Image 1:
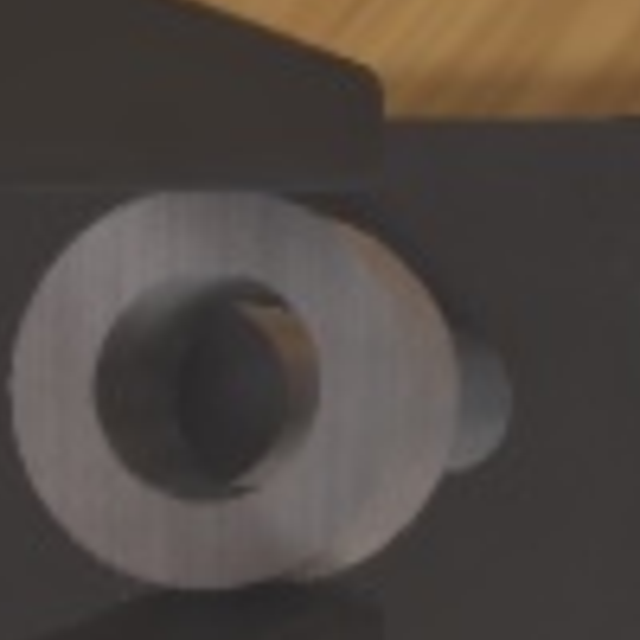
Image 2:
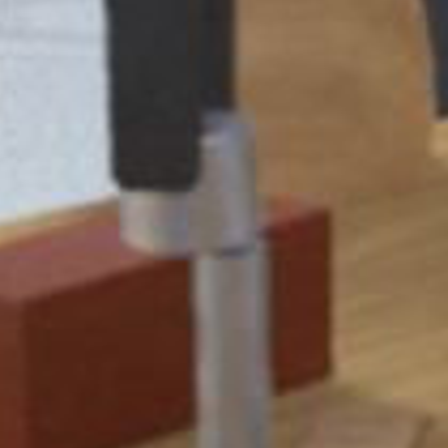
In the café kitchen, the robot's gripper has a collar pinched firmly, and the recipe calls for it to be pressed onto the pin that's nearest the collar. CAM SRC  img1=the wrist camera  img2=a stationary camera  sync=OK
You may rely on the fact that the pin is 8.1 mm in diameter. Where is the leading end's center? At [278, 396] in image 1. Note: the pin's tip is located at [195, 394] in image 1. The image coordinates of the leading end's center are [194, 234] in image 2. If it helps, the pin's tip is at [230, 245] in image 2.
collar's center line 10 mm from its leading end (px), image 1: [218, 387]
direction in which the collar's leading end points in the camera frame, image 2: [0.08, 0.93, 0.35]
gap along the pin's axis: 1 mm
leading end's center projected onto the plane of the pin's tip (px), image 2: [195, 244]
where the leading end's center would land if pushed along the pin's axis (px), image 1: [285, 396]
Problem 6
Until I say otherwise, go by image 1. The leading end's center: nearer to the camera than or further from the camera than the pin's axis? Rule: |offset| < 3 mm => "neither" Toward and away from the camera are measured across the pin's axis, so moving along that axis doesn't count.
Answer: nearer
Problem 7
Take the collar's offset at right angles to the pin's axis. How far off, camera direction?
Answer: 4 mm too close to the camera.
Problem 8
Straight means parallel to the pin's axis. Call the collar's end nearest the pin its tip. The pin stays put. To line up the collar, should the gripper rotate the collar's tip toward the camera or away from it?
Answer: Rotate the tip 3° toward the camera.
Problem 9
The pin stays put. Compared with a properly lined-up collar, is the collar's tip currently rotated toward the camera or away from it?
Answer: The tip is rotated 3° away from the camera.
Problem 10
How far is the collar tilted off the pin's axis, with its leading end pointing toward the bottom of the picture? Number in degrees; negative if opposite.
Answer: 2
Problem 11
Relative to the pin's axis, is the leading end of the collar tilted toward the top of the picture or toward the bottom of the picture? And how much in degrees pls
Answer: 2° down
